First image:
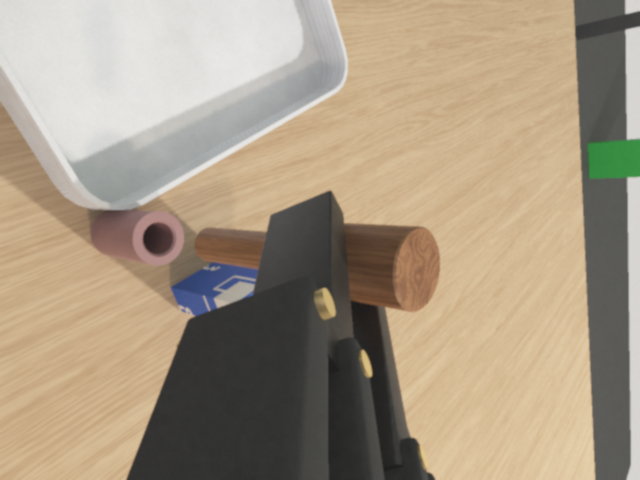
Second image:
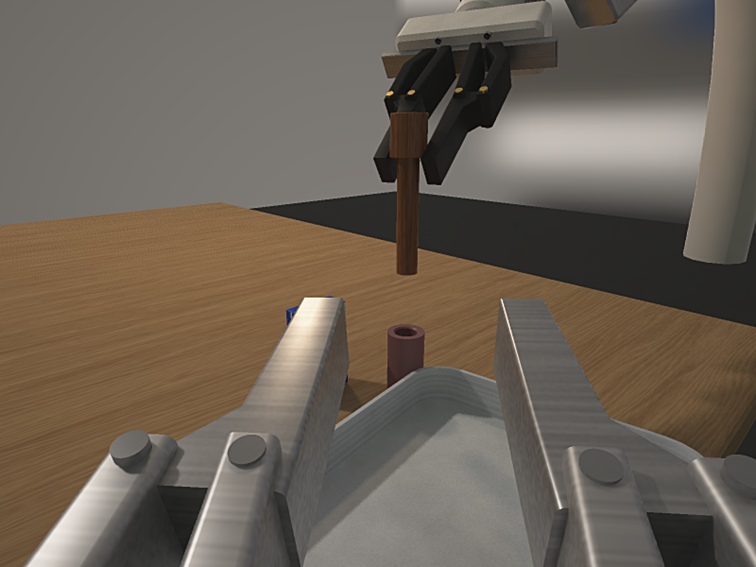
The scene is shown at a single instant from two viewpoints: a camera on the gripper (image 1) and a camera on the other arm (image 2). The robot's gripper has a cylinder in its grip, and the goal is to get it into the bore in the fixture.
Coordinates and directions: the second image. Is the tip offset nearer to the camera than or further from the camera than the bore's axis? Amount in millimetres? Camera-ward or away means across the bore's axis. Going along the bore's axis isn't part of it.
0 mm

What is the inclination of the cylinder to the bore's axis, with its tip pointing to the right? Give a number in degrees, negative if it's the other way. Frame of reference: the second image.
0

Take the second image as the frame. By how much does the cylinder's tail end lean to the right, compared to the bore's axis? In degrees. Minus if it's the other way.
0

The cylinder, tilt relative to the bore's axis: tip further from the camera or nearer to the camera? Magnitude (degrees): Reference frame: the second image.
0 deg
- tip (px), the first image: (209, 244)
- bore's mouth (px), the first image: (159, 238)
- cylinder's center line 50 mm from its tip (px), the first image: (299, 255)
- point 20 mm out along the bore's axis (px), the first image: (182, 241)
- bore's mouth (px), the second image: (405, 331)
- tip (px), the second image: (406, 272)
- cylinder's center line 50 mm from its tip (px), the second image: (408, 190)
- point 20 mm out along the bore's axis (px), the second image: (406, 302)
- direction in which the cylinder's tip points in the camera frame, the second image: [0.01, 0.95, 0.31]
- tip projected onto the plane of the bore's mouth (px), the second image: (405, 331)
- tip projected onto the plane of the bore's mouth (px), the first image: (159, 238)
